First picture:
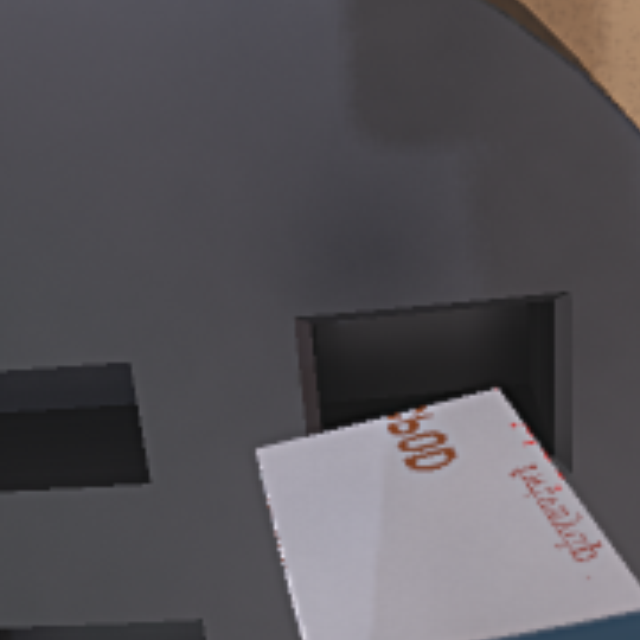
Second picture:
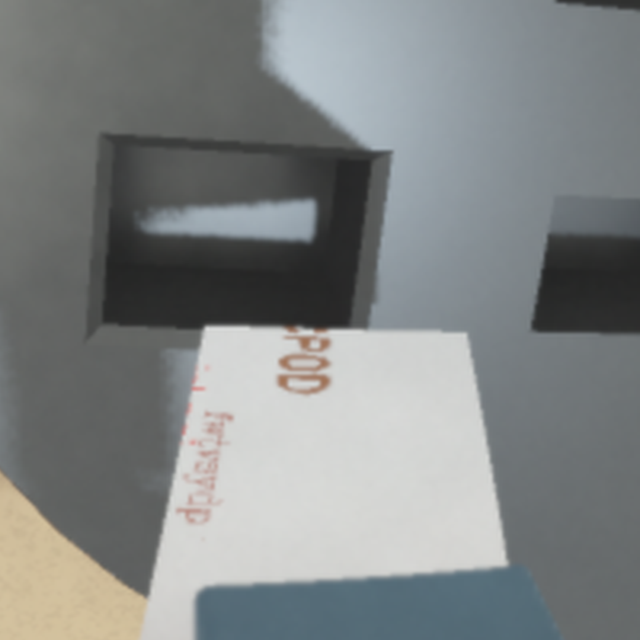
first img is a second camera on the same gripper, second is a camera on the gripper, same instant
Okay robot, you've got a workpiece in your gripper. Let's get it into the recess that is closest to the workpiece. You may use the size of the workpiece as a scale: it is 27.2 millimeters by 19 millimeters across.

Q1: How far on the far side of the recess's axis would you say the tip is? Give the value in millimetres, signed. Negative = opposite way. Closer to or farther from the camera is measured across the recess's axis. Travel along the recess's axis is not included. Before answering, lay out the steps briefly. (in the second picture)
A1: The second picture: tip at (332, 406), recess at (236, 250)
The first picture: tip at (391, 490), recess at (439, 399)
Let g be the gap along the axis, d the offset away from the second picture's camera, and s the offset to the right in the second picture
s ≈ 5.5 mm
In the second picture it looks 18.7 mm out along the axis: 0.38 g + 0.93 d - 0.04 s = 18.7
In the first picture it looks 8.9 mm out along the axis: 0.49 g - 0.85 d + 0.2 s = 8.9
Solving: g = 30.0 mm, d = 8.1 mm
So: 8.1

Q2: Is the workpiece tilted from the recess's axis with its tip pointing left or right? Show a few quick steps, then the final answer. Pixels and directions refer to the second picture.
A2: Tip at (332, 406)
20 mm back along its center line: (330, 513)
If it were straight, that would be at (364, 505)
The difference has a component of 35.1 px left
At about 10.71 px/mm, that's 35.1 / 10.71 = 3.3 mm
Its back end leans asin(3.3 / 20) = 9° that way, so its tip points right
So: right

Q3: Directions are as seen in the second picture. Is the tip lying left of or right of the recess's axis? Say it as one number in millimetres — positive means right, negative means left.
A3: 5.5

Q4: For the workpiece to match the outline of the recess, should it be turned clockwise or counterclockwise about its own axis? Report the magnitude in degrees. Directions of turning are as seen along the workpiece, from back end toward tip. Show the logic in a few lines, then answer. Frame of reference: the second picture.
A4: Across its tip, its midline runs from (211, 401) to (453, 408)
Matched to the recess, that would run from (211, 392) to (451, 418)
So it's rolled about 5° counterclockwise
So: clockwise, 5 deg

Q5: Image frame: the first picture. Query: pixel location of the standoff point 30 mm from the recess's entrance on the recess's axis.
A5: (465, 525)

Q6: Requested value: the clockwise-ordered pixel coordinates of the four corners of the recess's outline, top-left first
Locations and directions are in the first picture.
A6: (310, 329), (556, 306), (557, 463), (326, 486)

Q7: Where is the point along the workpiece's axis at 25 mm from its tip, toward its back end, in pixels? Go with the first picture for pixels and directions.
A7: (447, 614)

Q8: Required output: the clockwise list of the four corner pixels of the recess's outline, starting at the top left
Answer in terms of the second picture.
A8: (114, 149), (375, 165), (351, 343), (101, 331)

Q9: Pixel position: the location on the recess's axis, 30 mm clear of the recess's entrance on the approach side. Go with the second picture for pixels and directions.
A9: (263, 354)

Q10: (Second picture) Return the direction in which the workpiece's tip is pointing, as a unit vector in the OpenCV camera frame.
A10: [0.16, -0.31, 0.94]

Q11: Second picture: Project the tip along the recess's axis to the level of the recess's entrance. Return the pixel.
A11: (295, 295)

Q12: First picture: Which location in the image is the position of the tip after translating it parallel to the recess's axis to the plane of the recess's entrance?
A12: (375, 367)
